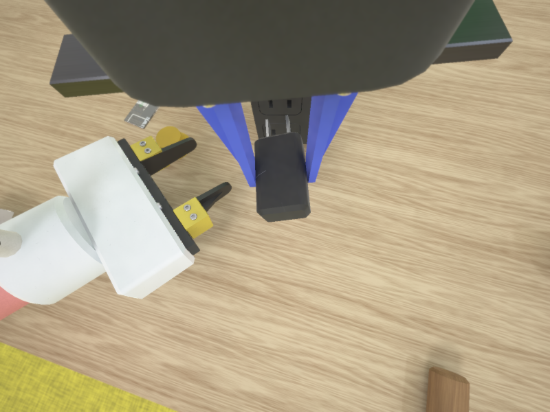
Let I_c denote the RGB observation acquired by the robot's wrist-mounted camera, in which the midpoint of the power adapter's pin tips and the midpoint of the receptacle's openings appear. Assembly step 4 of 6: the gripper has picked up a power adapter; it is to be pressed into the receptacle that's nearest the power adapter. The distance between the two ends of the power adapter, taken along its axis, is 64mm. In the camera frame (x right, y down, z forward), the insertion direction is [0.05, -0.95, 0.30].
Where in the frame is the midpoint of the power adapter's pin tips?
[277, 120]
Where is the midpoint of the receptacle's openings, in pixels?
[279, 103]
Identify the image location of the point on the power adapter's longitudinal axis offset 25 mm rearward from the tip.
[280, 154]
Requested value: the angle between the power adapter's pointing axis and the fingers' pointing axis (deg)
90 degrees
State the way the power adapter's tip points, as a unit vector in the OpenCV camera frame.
[-0.06, -0.94, 0.33]
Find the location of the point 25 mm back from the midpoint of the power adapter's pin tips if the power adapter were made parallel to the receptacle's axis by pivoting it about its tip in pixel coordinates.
[275, 155]
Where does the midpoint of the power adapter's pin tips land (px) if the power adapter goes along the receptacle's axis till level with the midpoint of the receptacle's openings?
[278, 96]
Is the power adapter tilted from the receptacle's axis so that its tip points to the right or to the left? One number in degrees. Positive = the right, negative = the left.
-6
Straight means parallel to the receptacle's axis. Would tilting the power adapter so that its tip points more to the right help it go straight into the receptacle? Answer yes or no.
yes
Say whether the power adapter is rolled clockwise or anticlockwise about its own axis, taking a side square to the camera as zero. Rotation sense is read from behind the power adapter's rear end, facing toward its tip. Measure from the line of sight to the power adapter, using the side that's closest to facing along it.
Anticlockwise
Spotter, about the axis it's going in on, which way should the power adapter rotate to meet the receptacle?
Clockwise
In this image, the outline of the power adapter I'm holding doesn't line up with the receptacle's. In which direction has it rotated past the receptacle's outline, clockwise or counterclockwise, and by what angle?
Counterclockwise, 11°.
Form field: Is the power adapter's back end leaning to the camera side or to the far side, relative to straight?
The back end leans 2° to the camera side.
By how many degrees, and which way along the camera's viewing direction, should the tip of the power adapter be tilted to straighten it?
2° toward the camera
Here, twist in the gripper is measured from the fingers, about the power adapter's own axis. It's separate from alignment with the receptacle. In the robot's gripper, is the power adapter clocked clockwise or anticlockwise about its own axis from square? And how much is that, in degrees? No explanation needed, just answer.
Anticlockwise, 11 degrees
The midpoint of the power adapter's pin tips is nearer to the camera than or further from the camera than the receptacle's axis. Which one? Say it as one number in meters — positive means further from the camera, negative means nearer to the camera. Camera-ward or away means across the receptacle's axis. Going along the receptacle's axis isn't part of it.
-0.0069
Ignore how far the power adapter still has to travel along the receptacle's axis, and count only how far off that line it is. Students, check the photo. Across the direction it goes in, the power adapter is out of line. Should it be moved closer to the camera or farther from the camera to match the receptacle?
Farther
